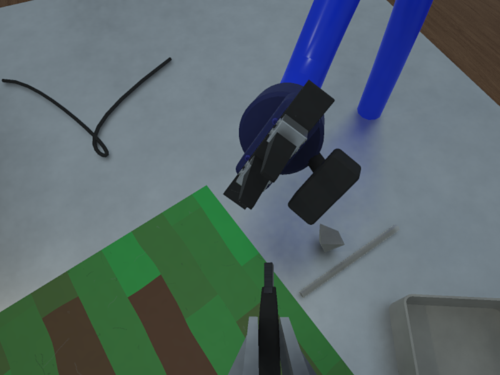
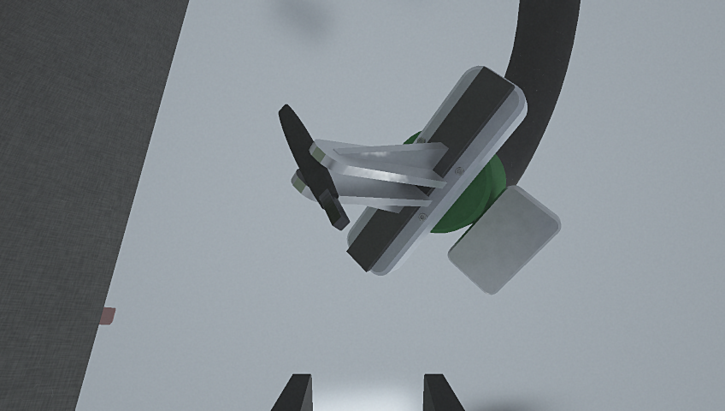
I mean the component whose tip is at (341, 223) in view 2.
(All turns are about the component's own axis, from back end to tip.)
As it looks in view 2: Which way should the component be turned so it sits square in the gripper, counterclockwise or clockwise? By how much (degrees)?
13 deg counterclockwise
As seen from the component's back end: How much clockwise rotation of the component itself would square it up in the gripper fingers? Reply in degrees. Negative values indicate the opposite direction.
13
